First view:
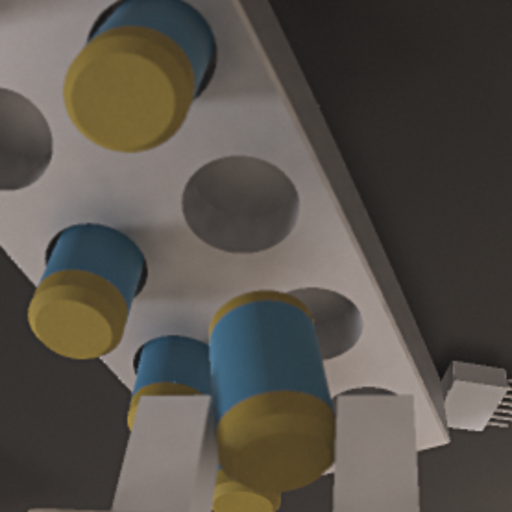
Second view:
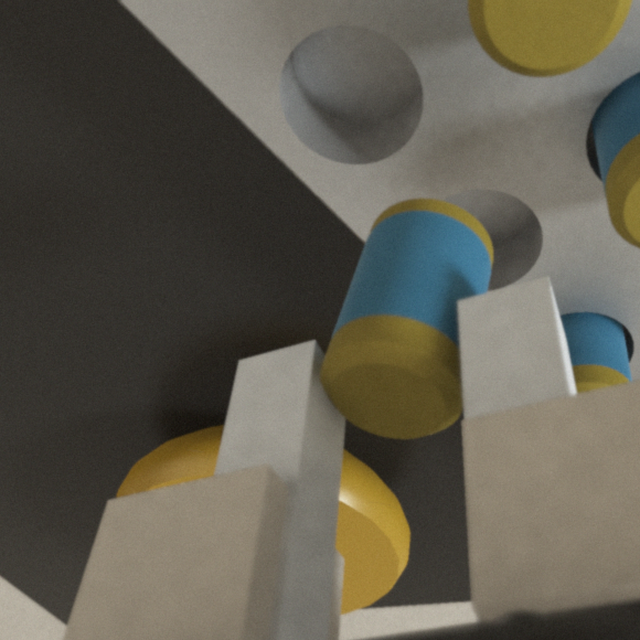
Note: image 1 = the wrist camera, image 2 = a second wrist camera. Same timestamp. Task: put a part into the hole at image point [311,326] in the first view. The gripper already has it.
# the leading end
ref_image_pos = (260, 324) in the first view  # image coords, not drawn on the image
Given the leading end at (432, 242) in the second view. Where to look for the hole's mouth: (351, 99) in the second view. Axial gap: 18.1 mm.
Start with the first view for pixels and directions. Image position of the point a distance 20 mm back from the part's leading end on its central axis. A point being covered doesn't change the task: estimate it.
(271, 401)

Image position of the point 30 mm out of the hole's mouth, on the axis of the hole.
(311, 429)

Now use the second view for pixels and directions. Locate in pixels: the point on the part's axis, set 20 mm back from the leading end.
(407, 331)

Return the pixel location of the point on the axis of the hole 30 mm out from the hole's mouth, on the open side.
(327, 206)

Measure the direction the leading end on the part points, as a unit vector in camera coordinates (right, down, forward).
[0.22, -0.78, 0.59]

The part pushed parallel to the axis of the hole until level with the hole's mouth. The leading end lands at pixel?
(436, 180)

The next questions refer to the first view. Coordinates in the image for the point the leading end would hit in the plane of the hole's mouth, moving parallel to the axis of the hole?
(265, 265)

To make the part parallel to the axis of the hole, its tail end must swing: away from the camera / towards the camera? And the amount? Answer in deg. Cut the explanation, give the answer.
1 degree away

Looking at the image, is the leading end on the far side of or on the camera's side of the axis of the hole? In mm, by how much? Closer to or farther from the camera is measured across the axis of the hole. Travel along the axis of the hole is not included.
17.3 mm to the camera's side

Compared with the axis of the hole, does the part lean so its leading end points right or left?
left

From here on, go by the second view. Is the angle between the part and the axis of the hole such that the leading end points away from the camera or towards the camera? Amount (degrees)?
4 degrees towards
